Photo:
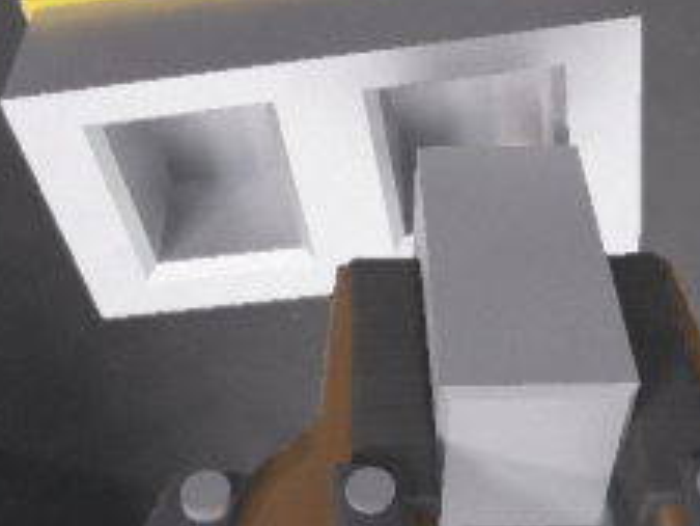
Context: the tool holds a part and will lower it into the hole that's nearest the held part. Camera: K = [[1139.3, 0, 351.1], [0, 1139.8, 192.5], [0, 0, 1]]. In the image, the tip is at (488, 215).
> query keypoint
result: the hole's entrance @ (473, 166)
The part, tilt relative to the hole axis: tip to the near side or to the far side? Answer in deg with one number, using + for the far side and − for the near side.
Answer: 1

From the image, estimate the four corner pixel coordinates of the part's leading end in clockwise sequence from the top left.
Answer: (424, 148), (567, 146), (547, 275), (417, 277)

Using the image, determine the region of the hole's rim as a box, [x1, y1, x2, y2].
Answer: [377, 76, 559, 245]

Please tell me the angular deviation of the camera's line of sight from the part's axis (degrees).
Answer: 43 deg

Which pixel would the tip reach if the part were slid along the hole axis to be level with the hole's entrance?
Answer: (483, 169)

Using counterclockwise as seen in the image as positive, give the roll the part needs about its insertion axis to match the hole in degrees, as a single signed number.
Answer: 9

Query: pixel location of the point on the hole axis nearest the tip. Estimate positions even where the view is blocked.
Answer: (478, 212)

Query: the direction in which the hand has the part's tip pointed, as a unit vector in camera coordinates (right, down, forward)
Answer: [-0.02, -0.67, 0.75]

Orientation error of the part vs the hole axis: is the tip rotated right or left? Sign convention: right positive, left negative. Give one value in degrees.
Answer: -1

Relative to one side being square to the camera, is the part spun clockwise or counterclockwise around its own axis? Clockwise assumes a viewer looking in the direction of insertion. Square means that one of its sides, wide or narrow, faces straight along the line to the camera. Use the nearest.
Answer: clockwise

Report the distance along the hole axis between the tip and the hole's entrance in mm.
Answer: 8.5 mm

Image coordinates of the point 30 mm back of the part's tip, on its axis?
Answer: (519, 410)

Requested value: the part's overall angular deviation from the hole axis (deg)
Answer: 2 deg
